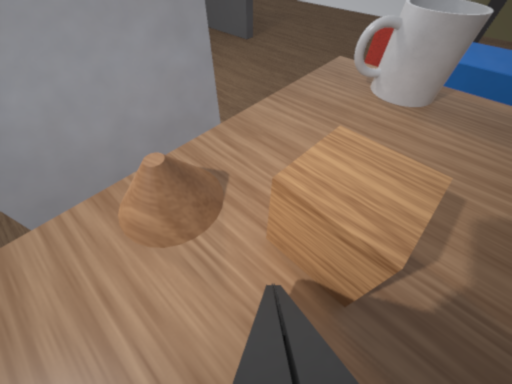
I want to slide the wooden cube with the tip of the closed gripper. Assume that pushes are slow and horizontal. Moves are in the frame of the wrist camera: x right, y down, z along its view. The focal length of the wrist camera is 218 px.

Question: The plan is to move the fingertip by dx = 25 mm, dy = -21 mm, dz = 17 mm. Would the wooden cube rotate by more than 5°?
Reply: No.
